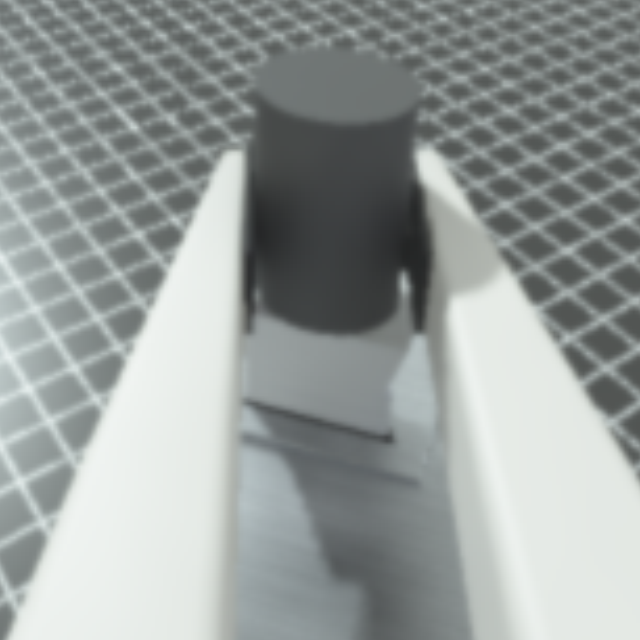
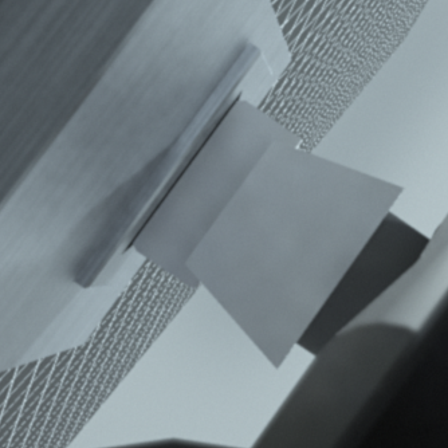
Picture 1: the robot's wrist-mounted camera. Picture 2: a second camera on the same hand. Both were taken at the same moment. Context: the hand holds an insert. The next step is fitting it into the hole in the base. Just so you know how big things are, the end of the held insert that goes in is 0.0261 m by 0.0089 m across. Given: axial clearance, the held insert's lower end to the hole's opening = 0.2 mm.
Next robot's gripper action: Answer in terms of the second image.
It's lined up and straight, so slide it straight in.
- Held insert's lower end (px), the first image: (322, 400)
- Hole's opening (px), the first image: (323, 401)
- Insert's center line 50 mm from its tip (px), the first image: (332, 176)
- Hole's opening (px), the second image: (187, 173)
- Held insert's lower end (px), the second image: (189, 172)
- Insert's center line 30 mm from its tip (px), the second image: (361, 289)
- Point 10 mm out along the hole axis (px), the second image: (245, 213)
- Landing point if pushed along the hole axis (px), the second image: (189, 172)
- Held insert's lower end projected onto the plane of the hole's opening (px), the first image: (322, 400)

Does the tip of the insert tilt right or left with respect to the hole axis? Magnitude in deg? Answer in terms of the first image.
0 degrees
